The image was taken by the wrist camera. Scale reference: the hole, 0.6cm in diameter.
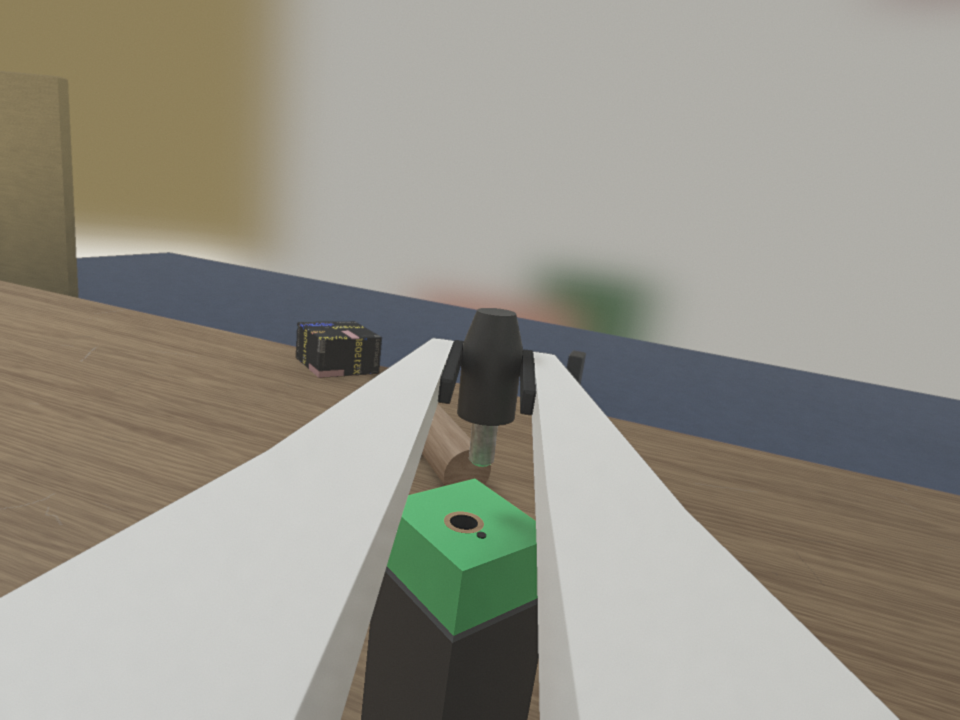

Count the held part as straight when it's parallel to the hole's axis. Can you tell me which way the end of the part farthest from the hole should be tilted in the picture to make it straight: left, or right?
Right
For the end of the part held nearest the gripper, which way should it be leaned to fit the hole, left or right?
right
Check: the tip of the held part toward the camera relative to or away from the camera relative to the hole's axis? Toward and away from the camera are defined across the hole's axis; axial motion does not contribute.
Away
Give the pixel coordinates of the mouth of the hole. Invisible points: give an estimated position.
(463, 522)
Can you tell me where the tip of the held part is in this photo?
(481, 462)
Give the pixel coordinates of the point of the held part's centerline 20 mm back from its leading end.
(490, 374)
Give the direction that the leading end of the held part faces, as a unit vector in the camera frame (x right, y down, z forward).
[-0.09, 0.96, 0.26]
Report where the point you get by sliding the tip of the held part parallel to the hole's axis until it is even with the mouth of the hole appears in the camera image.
(475, 504)
